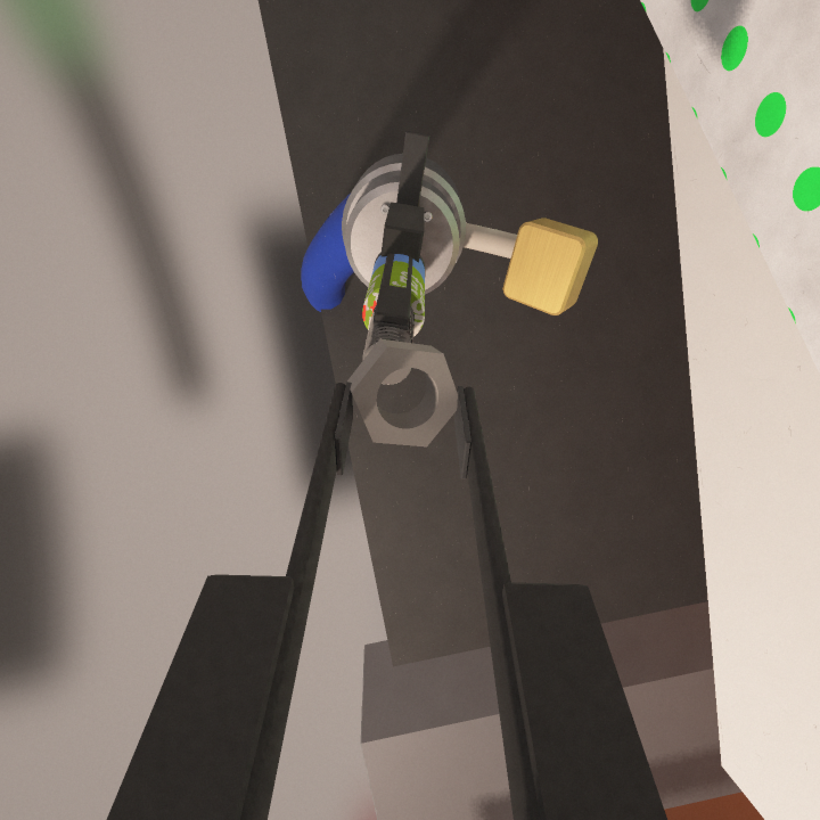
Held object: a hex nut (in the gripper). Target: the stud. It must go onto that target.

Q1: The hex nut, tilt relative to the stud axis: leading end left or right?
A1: Left
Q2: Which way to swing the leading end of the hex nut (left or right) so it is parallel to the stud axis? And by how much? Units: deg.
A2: Right, 11°
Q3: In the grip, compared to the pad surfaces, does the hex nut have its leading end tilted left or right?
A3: Left
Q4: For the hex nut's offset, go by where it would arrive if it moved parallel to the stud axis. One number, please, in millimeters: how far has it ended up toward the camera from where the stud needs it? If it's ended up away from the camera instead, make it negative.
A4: +1 mm
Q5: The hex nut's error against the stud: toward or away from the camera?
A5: Toward
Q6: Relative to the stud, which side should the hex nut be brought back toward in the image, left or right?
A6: Left
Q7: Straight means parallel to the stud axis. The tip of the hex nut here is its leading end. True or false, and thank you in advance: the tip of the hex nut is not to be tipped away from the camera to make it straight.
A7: True
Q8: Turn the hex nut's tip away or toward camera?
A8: toward
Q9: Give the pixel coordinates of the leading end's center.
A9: (398, 386)
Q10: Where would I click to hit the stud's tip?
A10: (387, 364)
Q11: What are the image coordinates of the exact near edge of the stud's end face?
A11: (389, 343)
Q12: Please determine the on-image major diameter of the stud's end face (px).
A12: 46 px
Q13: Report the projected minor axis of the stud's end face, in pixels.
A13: 40 px
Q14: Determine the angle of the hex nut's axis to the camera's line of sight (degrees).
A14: 17°
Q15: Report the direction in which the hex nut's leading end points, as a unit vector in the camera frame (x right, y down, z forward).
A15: [-0.20, -0.29, 0.94]
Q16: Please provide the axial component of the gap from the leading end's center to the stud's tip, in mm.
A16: 13 mm
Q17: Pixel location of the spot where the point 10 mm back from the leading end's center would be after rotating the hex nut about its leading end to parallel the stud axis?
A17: (396, 405)
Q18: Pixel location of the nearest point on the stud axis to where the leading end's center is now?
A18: (383, 387)
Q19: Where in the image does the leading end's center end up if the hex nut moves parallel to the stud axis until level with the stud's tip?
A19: (400, 363)
